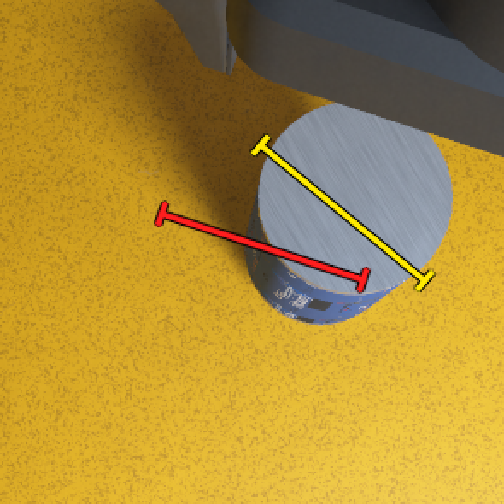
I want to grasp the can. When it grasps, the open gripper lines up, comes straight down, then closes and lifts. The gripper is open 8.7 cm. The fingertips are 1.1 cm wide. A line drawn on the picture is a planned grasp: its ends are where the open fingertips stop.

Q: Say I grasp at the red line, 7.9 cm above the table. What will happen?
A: A finger hits the can on the way in.
